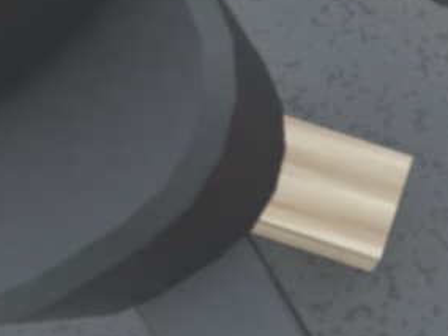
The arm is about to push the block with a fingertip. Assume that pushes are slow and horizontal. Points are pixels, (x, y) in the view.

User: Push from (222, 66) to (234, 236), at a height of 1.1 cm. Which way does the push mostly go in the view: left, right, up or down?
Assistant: down

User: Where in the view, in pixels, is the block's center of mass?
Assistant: (312, 192)

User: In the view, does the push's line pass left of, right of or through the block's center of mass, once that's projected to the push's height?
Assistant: Left of it

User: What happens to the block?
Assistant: It slides, and turns counterclockwise by about 20° (seen from above).
